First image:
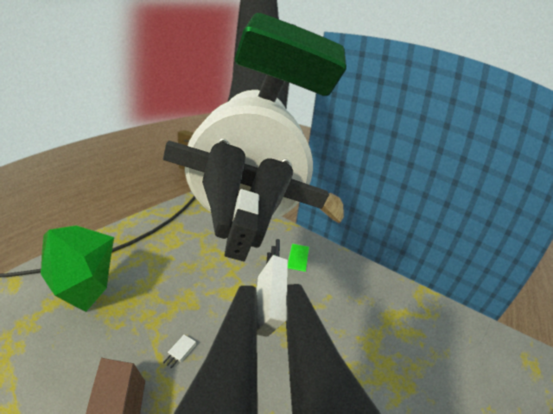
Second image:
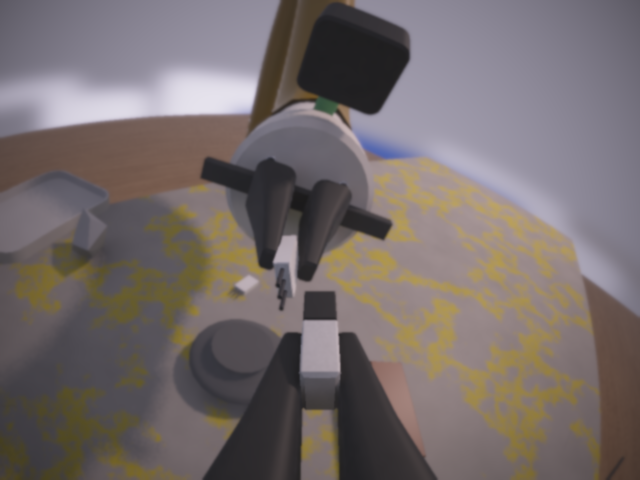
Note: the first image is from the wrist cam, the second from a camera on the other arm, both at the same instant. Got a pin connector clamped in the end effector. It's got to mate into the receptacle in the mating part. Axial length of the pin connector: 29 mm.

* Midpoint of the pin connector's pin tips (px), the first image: [273, 247]
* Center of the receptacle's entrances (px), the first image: [240, 244]
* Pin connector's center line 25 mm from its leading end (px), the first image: [269, 314]
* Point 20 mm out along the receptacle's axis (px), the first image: [235, 289]
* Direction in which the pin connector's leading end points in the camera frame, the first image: [0.03, -0.62, 0.78]
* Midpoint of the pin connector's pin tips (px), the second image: [279, 297]
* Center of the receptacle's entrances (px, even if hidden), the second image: [319, 311]
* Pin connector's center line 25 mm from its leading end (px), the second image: [289, 256]
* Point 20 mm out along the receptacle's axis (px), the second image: [319, 266]
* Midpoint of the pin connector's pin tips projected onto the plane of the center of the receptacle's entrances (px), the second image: [278, 300]
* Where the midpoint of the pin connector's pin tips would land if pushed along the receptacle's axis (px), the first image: [273, 244]

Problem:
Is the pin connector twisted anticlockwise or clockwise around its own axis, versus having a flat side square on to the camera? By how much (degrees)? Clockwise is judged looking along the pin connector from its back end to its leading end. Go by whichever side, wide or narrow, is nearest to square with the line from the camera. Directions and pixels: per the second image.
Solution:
Clockwise, 19.0 degrees

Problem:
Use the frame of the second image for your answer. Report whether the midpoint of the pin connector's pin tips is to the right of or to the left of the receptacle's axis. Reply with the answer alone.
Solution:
Left

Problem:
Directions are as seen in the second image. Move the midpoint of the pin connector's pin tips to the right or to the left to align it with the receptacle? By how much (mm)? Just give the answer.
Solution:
Right, 11 mm

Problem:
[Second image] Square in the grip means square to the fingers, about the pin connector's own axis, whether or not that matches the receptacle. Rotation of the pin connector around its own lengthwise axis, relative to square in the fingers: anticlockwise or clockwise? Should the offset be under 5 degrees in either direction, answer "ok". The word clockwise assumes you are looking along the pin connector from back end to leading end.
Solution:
Clockwise

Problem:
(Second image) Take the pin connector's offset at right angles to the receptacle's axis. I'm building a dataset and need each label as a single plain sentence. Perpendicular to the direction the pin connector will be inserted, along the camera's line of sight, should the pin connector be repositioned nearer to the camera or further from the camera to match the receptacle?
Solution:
It should be repositioned further from the camera.

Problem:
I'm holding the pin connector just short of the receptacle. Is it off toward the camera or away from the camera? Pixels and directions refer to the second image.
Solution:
It's off toward the camera.

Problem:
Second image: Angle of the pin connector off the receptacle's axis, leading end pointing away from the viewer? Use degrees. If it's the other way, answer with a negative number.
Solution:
-8.6

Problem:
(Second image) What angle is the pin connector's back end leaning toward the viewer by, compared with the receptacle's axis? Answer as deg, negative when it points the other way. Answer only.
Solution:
-8.6

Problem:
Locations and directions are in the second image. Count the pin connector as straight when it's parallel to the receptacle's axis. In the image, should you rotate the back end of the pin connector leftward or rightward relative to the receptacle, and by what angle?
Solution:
Leftward, 2.0°

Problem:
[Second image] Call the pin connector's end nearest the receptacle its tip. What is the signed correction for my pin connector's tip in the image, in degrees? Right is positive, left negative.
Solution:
2.0°

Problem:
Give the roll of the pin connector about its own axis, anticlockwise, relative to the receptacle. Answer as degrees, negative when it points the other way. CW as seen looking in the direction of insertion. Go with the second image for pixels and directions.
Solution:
-3.8

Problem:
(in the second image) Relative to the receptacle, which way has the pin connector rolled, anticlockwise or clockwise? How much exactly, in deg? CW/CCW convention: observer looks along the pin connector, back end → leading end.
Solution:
Clockwise, 3.8 degrees

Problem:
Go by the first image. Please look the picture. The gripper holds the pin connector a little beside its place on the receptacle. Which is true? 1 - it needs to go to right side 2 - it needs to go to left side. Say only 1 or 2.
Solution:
2
